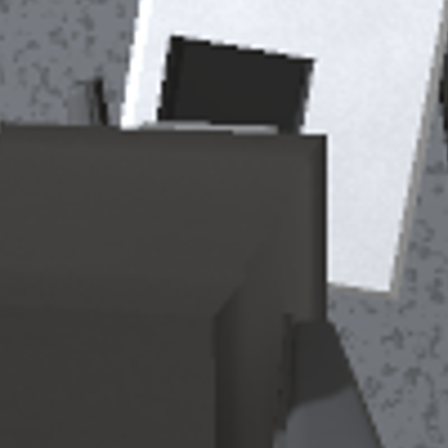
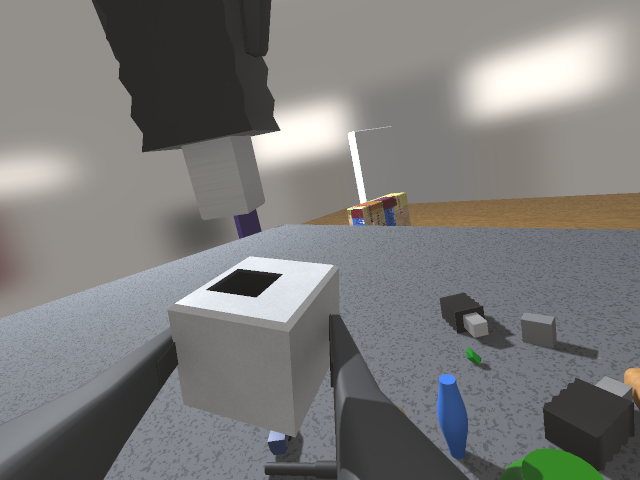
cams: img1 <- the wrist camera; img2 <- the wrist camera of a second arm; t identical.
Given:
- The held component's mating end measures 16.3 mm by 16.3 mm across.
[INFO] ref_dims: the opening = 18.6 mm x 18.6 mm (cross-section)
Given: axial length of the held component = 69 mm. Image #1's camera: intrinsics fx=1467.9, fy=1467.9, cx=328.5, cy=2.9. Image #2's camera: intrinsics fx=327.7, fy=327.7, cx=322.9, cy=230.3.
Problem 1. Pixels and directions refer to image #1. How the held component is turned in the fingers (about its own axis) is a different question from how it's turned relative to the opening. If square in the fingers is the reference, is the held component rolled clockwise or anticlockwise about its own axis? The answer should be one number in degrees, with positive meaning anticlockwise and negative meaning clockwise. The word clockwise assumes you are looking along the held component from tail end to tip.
0

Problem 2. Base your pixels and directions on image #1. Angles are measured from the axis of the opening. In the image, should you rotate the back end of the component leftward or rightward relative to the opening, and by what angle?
Rightward, 9°

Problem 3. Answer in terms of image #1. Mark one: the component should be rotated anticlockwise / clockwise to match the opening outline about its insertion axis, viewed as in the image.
clockwise

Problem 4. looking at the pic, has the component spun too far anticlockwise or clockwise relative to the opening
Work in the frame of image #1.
anticlockwise
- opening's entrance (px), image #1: x=230, y=117
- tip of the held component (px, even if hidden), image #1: x=212, y=187
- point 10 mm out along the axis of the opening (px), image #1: x=225, y=135
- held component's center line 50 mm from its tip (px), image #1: x=86, y=358
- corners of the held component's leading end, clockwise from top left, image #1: x=149, y=123, x=275, y=128, x=276, y=251, x=152, y=245
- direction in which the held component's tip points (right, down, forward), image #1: [0.15, -0.18, 0.97]
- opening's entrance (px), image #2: x=246, y=281
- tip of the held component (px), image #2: x=235, y=211
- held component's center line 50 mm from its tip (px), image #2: x=195, y=51
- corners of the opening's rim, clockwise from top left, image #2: x=209, y=289, x=238, y=269, x=280, y=274, x=255, y=296
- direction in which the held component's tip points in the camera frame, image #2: [0.18, 0.95, 0.26]
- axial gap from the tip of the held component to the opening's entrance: 27.0 mm
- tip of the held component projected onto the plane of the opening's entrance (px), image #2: x=242, y=283
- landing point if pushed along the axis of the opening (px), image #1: x=227, y=131
